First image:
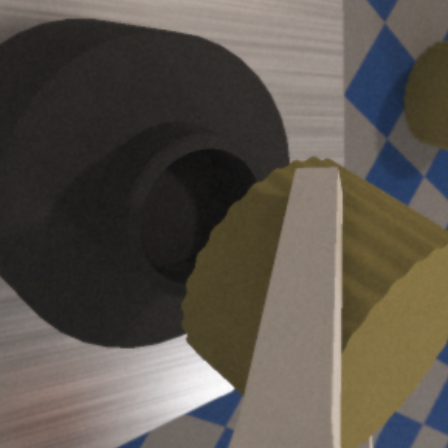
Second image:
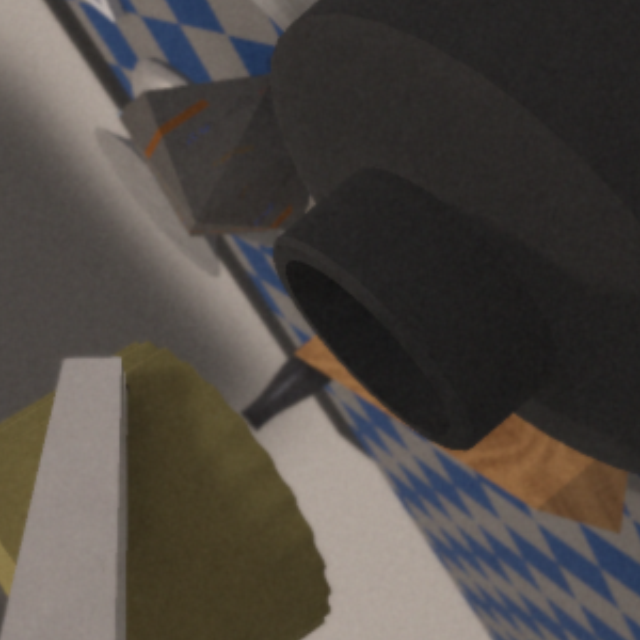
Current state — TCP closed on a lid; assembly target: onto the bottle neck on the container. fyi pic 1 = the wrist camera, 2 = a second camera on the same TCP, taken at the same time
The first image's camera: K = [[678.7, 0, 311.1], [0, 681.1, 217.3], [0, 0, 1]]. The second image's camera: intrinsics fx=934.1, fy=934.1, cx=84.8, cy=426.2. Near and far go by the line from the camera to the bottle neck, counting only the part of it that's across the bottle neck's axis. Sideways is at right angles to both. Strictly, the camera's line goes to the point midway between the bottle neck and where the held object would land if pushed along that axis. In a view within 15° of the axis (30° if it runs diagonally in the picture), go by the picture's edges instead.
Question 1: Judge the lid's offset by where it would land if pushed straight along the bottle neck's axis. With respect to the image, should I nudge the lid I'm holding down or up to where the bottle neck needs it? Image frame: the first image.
up

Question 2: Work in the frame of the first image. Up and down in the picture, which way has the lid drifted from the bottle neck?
Down

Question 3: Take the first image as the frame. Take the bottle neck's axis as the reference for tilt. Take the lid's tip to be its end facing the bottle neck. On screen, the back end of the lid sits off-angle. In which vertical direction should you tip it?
Up

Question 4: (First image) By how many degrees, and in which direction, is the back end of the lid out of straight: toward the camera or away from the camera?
16°, away from the camera

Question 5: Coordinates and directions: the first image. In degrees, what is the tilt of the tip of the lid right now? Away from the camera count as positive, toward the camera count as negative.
-16°
